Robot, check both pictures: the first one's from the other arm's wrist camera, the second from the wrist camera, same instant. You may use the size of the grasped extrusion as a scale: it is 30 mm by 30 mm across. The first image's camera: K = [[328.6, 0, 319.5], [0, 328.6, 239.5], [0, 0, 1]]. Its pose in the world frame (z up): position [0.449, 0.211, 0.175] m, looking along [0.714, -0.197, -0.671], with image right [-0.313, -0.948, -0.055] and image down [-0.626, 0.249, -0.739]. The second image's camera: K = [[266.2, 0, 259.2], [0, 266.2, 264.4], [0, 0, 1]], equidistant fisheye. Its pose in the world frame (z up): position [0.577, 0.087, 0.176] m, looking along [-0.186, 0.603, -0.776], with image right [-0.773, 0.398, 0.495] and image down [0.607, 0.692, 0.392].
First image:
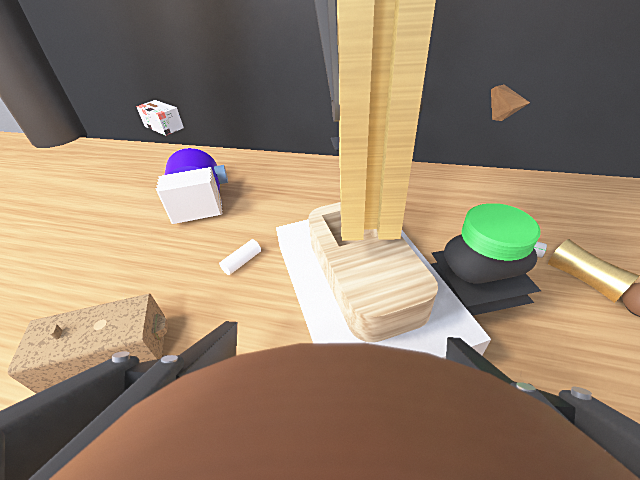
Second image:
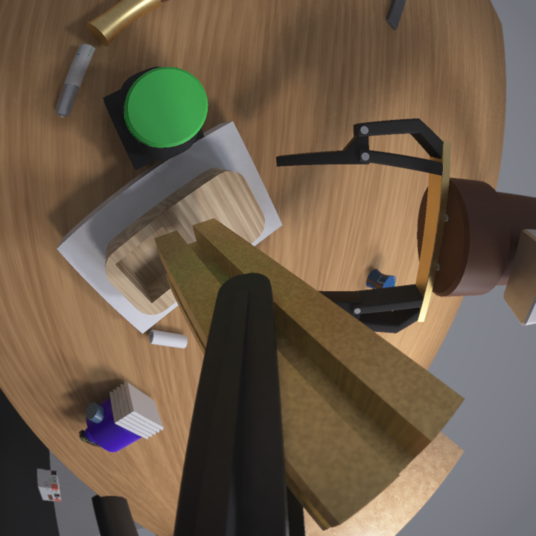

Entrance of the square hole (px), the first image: (353, 223)
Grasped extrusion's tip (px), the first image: (368, 221)
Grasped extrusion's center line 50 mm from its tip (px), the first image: (373, 134)
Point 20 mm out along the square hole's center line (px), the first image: (354, 197)
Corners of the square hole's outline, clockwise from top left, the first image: (321, 215), (366, 204), (389, 233), (339, 246)
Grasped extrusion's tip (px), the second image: (191, 256)
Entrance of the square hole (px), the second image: (156, 267)
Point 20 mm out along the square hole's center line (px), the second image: (163, 284)
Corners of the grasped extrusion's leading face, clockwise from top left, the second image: (154, 238), (214, 218), (225, 271), (172, 292)
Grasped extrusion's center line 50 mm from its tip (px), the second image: (235, 310)
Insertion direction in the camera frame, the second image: [-0.49, -0.39, 0.78]
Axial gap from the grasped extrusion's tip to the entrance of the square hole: 0.0161 m
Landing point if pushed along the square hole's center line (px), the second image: (183, 245)
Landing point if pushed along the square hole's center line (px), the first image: (367, 243)
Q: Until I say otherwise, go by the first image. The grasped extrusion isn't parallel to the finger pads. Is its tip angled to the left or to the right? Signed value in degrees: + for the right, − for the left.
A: 1
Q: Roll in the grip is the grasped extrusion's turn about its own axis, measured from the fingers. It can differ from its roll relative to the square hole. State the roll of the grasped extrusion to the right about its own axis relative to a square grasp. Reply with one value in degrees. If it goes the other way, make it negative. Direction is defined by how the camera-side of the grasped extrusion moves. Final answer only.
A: -5
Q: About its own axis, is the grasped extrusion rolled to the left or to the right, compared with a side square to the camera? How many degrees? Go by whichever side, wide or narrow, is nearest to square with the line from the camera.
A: Right, 7 deg
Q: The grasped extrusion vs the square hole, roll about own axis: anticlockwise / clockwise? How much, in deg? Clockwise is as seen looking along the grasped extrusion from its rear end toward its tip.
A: Clockwise, 19 deg
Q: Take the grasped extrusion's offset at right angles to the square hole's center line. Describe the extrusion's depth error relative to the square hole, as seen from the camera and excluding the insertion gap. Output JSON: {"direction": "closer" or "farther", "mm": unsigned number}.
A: {"direction": "closer", "mm": 17.2}
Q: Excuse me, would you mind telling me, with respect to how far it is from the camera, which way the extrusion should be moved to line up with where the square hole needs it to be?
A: Farther from the camera
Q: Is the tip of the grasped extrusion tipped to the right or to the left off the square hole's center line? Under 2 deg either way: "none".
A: none
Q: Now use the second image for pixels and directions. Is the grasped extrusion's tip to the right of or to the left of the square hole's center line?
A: Right
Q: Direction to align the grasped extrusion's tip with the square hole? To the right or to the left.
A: Left
